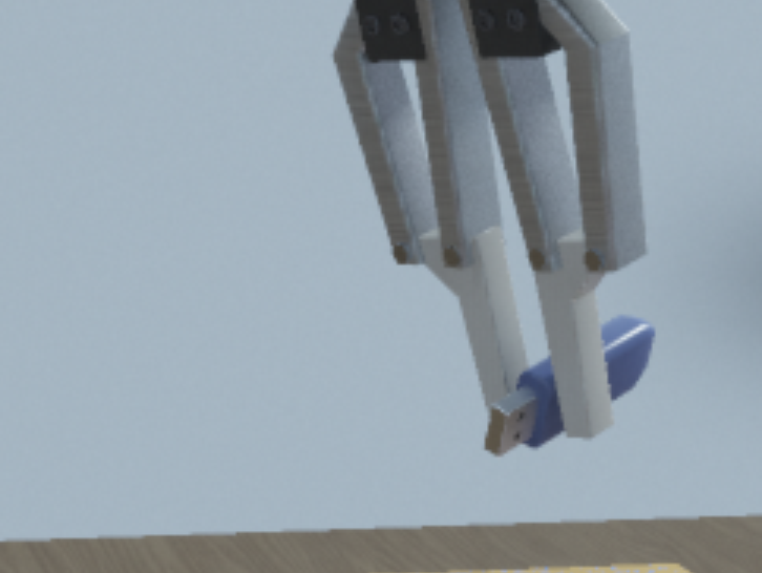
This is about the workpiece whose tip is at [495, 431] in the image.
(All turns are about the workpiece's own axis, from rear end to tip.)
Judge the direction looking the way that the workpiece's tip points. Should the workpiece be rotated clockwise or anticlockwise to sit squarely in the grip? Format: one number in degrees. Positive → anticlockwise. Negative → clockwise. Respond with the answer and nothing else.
-26
